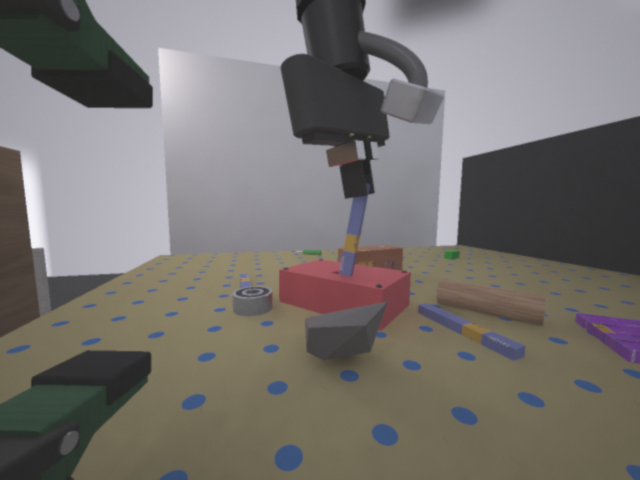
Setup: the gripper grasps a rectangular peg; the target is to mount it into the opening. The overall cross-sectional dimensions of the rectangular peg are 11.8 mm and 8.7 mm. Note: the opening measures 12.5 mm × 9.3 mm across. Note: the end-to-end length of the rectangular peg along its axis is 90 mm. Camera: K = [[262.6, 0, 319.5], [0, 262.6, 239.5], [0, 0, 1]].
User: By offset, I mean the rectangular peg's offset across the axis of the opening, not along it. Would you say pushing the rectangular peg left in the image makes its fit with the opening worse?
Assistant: No

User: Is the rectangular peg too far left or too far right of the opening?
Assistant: right

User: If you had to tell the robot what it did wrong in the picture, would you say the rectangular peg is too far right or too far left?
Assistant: I'd say it's too far right.

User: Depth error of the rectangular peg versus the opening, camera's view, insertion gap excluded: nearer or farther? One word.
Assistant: nearer

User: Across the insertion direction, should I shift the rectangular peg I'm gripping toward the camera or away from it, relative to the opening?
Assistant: I should shift it away from the camera.

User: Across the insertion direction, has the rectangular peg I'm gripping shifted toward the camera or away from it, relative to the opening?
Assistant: It has shifted toward the camera.

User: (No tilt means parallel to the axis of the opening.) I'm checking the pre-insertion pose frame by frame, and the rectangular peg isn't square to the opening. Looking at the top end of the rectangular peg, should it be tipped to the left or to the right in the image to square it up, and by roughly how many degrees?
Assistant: To the left, about 9°
